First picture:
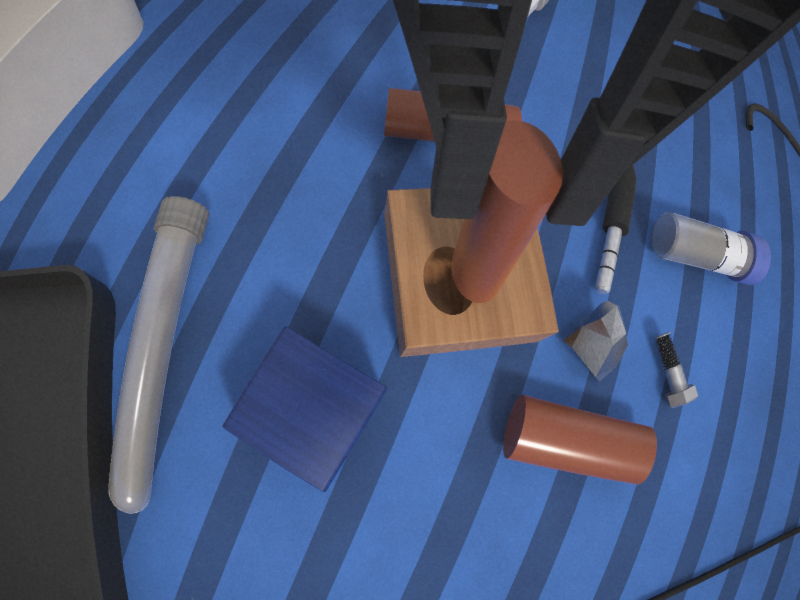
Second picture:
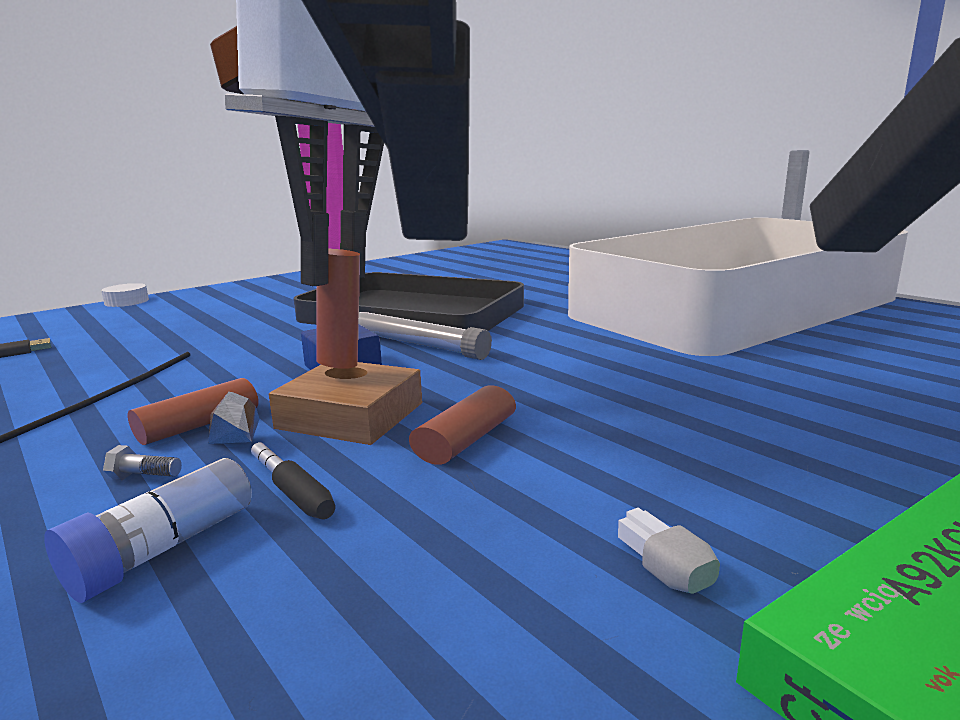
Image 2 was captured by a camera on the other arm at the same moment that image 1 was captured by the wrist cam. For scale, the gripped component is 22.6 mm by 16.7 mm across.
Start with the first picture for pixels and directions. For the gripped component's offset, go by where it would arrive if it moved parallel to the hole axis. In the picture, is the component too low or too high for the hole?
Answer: It's too high in the picture.
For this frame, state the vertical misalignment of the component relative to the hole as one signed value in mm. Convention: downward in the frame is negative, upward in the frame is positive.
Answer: +1.2 mm
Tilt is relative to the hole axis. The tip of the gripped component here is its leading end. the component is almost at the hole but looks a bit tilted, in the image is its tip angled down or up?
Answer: its tip is angled down.
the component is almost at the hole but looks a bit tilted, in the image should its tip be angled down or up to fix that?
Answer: its tip should be angled up.
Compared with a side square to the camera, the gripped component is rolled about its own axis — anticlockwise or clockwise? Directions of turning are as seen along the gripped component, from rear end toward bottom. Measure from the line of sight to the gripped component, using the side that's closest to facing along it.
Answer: Anticlockwise
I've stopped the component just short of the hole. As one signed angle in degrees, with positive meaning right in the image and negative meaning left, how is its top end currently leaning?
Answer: -4°
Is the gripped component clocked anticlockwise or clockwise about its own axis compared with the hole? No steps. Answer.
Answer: Clockwise
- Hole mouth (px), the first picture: [449, 279]
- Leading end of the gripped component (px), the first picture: [478, 268]
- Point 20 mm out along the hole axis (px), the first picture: [463, 258]
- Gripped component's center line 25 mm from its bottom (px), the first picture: [494, 229]
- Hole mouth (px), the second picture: [346, 372]
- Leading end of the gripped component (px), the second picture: [336, 362]
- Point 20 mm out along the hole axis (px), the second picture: [342, 335]
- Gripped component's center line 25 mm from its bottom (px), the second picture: [337, 313]
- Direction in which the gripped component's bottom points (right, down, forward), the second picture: [-0.08, 0.95, 0.30]
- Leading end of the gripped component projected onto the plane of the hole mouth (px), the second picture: [338, 377]
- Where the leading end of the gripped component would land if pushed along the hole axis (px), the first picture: [471, 277]
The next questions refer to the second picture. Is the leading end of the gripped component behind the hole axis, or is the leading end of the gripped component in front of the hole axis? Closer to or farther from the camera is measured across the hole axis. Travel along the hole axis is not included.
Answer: In front
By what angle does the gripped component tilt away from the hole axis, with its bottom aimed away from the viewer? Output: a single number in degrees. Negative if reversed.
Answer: 0
